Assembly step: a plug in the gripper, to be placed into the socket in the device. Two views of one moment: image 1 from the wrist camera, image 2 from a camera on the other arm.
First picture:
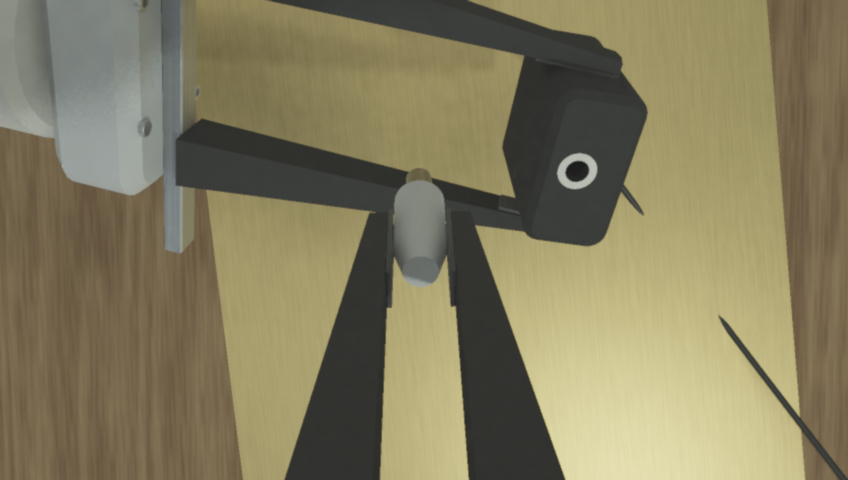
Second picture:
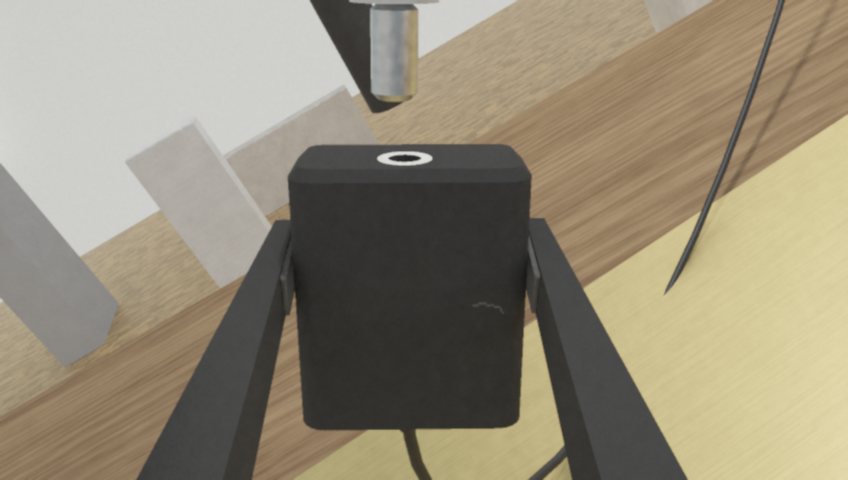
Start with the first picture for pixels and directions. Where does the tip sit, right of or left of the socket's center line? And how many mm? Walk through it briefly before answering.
Tip at [419, 177], socket at [577, 171]
Gap along the axis ≈ 17.0 mm
Pushed straight in, it lands at [417, 144]
Its miss has a component of 148.4 px left
Scale that way ≈ 4.18 px/mm
Offset = 148.4 / 4.18 = 35.5 mm
Answer: left, 35.5 mm

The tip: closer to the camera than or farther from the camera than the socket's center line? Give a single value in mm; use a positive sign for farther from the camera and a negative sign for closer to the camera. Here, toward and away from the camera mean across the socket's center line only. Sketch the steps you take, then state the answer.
The first picture: tip at [419, 177], socket at [577, 171]
The second picture: tip at [394, 98], socket at [404, 158]
Let g be the gap along the axis, d the offset away from the first picture's camera, and s the offset to the right in the first picture
s ≈ -35.5 mm
In the first picture it looks -12.7 mm out along the axis: 0.49 g + 0.85 d + 0.17 s = -12.7
In the second picture it looks 7.0 mm out along the axis: 0.97 g + 0.1 d + 0.22 s = 7.0
Solving: g = 17.1 mm, d = -17.7 mm
Answer: -17.7
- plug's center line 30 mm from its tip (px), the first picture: [420, 253]
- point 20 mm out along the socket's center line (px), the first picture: [595, 212]
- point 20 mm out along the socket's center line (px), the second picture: [403, 41]
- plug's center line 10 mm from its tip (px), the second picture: [394, 10]
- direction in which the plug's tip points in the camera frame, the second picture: [-0.01, 0.94, 0.35]
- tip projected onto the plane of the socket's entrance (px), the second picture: [396, 233]
